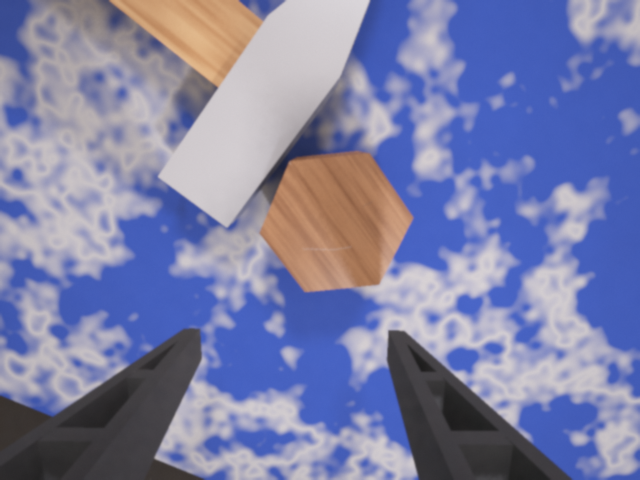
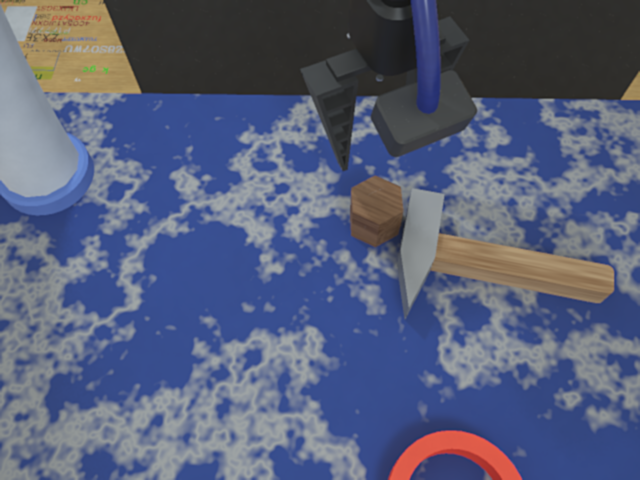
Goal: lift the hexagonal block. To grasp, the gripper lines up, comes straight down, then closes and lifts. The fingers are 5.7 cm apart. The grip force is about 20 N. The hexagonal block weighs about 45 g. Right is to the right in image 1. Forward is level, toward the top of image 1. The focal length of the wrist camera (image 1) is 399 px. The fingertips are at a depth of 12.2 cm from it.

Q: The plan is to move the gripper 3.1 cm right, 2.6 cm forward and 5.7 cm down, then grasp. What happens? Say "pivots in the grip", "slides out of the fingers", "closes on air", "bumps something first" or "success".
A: bumps something first

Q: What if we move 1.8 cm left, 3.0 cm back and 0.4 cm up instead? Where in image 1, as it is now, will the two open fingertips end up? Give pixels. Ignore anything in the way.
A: (148, 437) and (329, 438)

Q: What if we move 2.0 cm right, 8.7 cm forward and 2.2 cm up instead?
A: (237, 3) and (518, 6)

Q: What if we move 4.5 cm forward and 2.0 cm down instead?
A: (209, 190) and (382, 192)

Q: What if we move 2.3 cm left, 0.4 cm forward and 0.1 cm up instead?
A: (123, 332) and (312, 334)
